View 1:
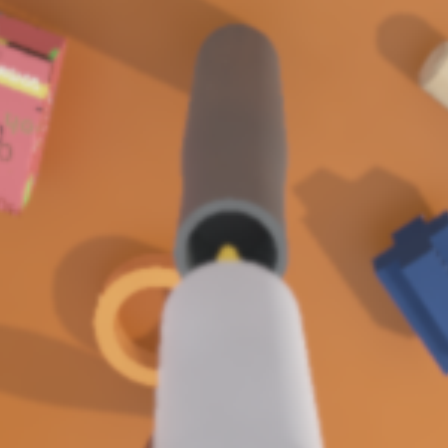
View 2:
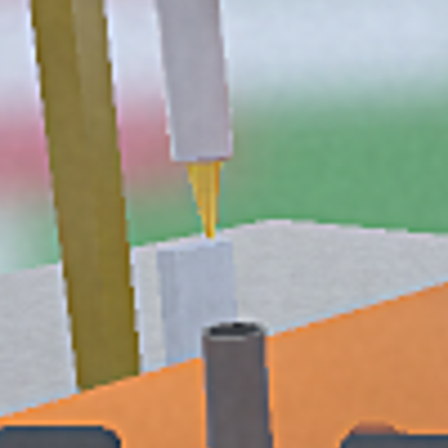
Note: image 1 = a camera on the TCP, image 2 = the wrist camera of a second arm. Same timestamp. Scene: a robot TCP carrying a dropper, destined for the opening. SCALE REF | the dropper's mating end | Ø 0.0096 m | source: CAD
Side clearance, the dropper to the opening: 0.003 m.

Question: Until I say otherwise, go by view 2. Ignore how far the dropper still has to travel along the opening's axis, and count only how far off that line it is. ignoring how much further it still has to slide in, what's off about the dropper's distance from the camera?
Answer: it's too close
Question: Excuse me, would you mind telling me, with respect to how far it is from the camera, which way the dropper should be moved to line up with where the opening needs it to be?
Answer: Farther from the camera
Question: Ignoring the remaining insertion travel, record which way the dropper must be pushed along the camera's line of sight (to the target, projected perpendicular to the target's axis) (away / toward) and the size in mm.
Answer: Away, 11.5 mm
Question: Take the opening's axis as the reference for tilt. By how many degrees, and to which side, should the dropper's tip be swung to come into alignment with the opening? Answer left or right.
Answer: 2.0 degrees, left
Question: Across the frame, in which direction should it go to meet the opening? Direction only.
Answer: right
